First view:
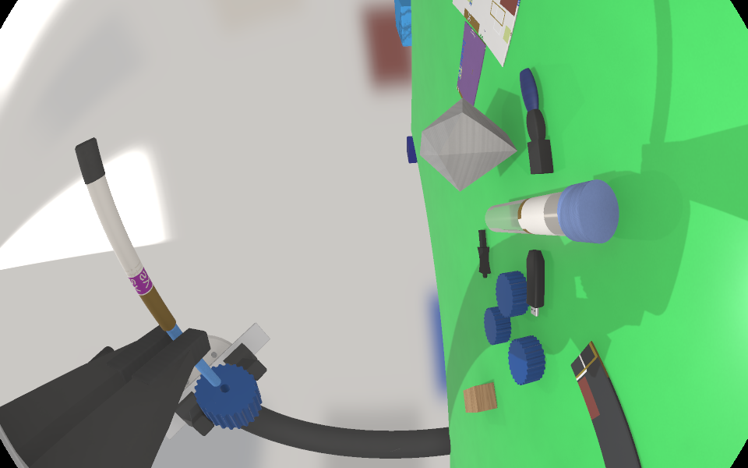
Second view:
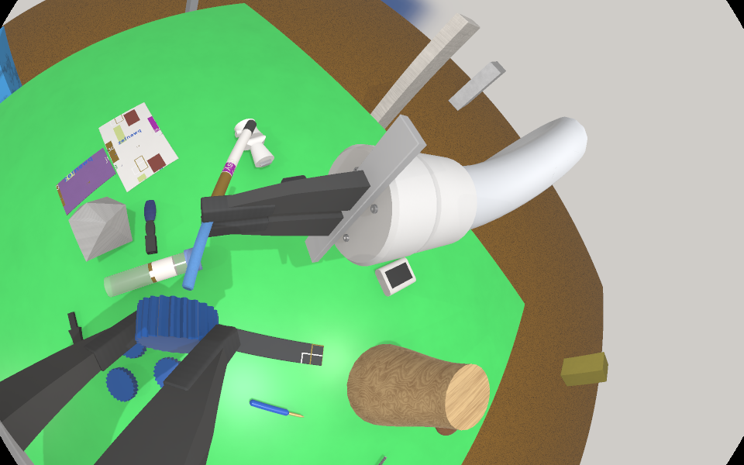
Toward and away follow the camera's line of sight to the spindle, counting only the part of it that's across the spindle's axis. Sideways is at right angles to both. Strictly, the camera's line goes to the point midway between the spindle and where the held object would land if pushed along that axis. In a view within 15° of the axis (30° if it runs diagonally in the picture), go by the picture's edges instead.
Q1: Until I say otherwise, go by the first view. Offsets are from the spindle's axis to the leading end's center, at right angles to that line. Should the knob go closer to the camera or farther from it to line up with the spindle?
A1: Closer
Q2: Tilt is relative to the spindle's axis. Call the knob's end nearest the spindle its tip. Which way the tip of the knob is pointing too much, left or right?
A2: It points too much to the right.
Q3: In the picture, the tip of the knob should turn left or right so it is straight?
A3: left
